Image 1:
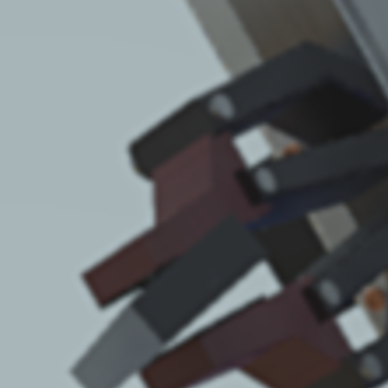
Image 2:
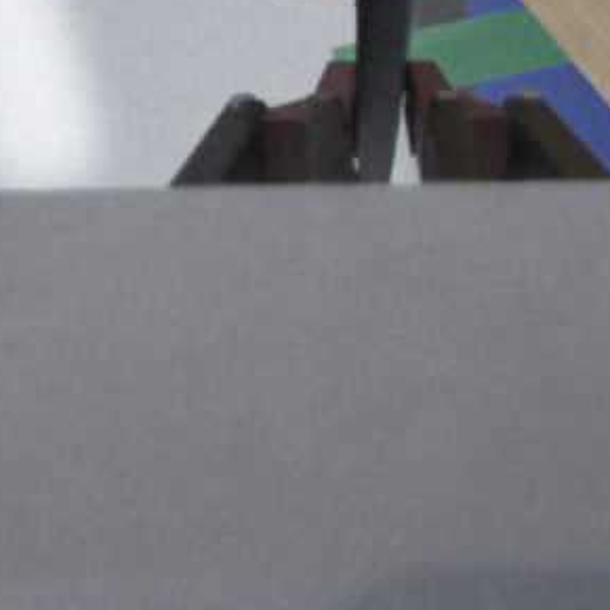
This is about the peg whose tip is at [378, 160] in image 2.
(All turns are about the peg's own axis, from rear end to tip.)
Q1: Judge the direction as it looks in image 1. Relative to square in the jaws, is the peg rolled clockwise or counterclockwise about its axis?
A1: Counterclockwise

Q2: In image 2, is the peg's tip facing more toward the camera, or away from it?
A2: Away

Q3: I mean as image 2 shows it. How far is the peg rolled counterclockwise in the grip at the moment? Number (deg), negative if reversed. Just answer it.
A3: -10.6

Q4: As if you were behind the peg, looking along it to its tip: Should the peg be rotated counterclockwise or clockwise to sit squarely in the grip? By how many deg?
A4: 10.6° counterclockwise

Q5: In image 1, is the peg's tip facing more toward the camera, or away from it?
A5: Toward

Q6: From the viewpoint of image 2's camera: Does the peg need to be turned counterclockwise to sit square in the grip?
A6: Yes
